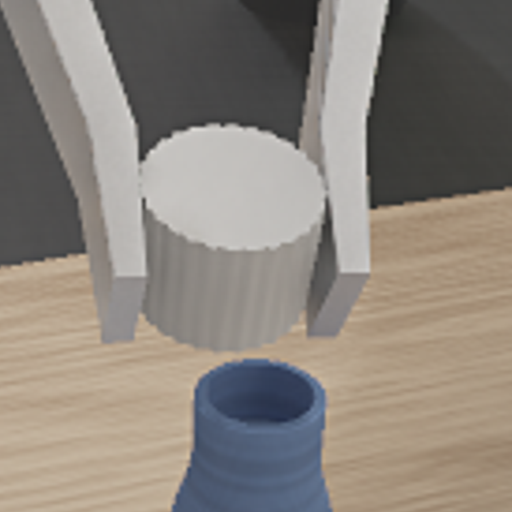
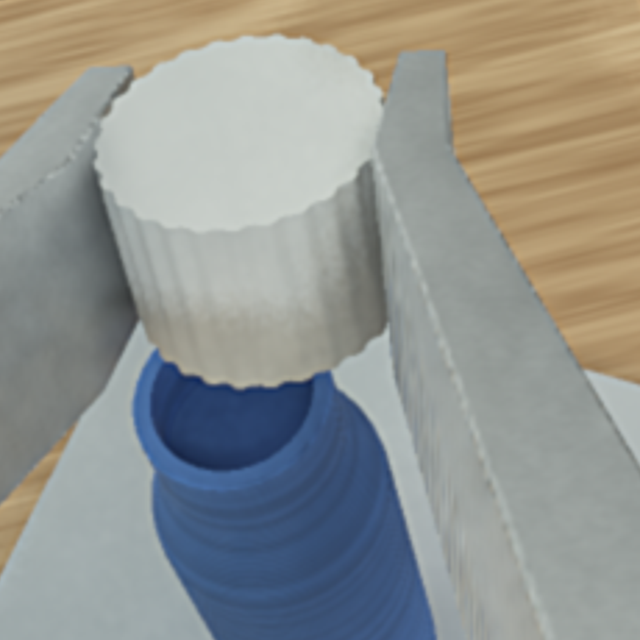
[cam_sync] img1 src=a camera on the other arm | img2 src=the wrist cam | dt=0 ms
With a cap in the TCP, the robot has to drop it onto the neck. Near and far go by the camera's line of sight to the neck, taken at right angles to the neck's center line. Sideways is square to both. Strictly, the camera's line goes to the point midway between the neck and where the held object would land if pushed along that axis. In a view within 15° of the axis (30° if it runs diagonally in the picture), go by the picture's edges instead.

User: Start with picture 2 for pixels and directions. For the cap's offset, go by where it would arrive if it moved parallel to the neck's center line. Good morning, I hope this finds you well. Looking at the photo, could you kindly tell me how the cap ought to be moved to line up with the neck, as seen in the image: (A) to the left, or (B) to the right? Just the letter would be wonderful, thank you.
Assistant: A
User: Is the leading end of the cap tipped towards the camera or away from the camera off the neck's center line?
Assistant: towards
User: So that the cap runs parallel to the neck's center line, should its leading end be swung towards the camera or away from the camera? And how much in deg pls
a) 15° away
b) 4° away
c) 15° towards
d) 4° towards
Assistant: a
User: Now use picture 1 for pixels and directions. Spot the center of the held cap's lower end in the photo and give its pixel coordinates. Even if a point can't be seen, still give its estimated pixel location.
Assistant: (218, 287)
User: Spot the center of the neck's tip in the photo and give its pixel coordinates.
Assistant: (260, 393)
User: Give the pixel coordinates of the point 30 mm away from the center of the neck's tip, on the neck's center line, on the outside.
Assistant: (272, 199)
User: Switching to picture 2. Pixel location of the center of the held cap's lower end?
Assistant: (276, 282)
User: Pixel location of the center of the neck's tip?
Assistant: (231, 393)
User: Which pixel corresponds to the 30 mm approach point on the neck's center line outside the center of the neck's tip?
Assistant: (166, 237)
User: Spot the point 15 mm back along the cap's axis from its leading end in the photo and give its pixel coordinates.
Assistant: (246, 154)
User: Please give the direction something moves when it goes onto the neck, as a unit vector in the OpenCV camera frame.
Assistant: [0.01, 0.58, 0.81]
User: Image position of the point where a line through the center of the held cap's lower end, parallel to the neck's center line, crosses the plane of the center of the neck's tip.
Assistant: (307, 373)
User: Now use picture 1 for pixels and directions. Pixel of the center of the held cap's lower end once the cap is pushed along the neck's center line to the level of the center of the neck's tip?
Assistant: (213, 403)
